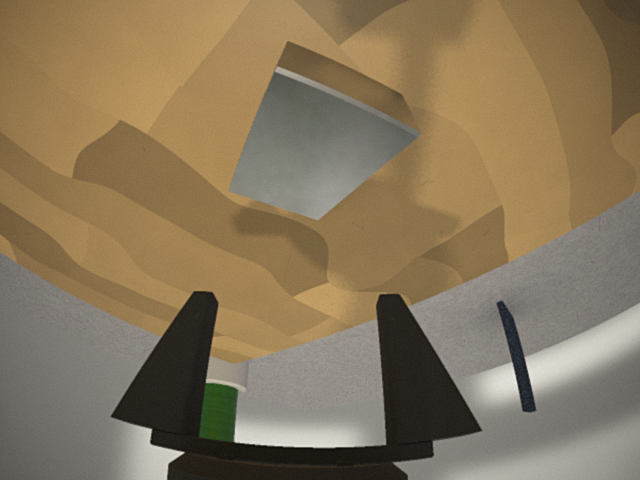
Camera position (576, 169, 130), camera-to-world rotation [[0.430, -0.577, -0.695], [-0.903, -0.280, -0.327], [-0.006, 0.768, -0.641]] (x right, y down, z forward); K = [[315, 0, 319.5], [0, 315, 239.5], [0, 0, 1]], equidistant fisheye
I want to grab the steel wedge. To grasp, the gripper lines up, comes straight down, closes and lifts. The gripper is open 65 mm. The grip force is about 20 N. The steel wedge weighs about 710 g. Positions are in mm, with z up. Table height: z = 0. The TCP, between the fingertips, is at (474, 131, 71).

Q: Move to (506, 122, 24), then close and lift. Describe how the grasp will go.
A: It slips out of the fingers as they lift.
